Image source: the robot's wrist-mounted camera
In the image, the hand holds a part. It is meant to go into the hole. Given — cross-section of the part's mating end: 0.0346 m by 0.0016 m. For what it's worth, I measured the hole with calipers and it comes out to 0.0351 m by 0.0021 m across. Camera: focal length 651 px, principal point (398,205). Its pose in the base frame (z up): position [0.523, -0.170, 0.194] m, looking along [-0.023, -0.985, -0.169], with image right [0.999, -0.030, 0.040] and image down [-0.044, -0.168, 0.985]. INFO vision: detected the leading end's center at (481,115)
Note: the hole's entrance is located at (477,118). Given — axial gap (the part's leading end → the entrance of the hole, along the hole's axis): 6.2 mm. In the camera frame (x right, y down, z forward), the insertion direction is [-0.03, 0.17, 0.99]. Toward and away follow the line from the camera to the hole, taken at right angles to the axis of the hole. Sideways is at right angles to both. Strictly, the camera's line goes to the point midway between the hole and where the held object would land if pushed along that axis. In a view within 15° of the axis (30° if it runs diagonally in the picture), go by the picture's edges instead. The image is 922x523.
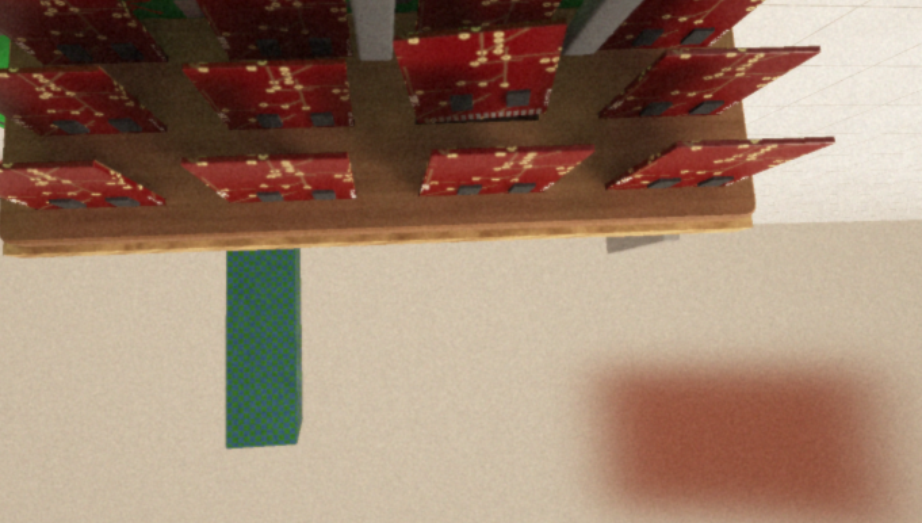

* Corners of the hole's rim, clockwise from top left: (414,117), (538,113), (538,120), (415,124)
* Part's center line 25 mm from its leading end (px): (479,79)
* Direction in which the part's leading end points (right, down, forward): [0.14, 0.21, 0.97]
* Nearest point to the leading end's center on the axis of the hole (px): (480,112)
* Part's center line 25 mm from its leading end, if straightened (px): (497,83)
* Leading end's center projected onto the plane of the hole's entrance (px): (477,122)
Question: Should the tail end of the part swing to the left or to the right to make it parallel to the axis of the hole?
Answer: Right
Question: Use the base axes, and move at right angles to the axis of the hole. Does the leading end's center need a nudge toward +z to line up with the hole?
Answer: No
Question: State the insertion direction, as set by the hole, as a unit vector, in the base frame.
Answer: [-0.06, -1.00, 0.00]
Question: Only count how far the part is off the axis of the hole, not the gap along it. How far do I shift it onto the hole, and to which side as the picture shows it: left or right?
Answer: 0.6 mm to the left
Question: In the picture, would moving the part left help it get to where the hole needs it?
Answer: Yes
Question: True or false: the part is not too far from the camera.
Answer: True
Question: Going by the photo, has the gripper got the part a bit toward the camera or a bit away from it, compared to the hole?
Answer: A bit toward the camera, 0.9 mm.
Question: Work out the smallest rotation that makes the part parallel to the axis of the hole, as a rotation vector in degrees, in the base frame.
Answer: [3, 0, -9]
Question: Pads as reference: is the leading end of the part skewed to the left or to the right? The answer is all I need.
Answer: Right
